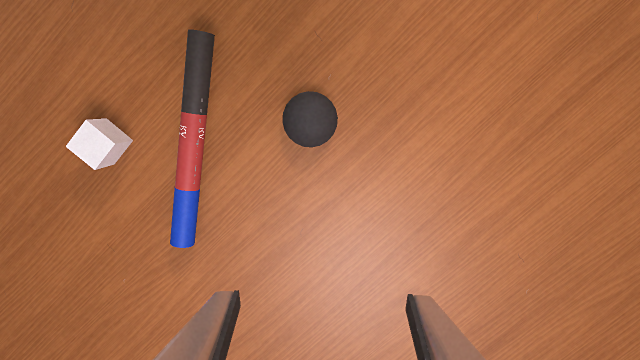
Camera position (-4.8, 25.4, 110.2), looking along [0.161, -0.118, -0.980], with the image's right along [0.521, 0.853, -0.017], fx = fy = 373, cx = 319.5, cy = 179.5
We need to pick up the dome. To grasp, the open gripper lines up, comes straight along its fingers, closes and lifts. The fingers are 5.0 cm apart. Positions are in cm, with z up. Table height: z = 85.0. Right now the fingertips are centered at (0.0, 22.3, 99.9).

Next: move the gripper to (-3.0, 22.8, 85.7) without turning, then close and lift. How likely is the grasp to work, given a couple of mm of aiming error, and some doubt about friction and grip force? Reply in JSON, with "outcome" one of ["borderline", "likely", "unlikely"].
{"outcome": "unlikely"}

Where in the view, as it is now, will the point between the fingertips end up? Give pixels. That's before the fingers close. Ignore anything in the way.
(307, 148)

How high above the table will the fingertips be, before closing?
0.7 cm
